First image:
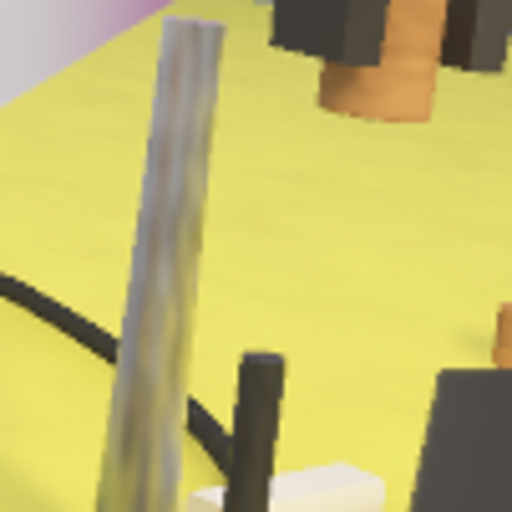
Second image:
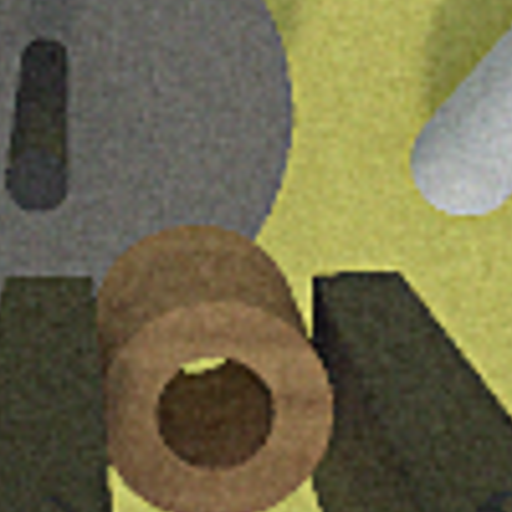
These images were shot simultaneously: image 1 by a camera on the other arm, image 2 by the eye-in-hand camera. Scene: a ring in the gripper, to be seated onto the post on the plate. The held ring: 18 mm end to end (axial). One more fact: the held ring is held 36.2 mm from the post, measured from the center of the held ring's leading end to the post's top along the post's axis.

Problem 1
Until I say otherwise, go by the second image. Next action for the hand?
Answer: Shift the ring 14 mm to the left and 2 mm nearer to the camera. Then slide it straight on.
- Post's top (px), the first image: [264, 357]
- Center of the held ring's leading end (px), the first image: [373, 113]
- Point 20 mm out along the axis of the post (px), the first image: [280, 221]
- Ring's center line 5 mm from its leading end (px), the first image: [377, 80]
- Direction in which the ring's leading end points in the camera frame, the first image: [-0.14, 0.99, 0.07]
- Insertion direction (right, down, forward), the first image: [-0.13, 0.99, 0.08]
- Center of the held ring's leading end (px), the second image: [193, 321]
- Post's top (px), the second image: [37, 181]
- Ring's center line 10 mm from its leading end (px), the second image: [205, 369]
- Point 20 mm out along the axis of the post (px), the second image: [33, 243]
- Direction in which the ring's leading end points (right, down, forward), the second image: [0.00, -0.18, 0.98]
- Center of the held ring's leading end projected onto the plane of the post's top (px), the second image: [168, 193]
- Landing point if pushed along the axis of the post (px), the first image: [342, 353]

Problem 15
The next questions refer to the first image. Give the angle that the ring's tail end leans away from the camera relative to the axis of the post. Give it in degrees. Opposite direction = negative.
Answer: 0.4
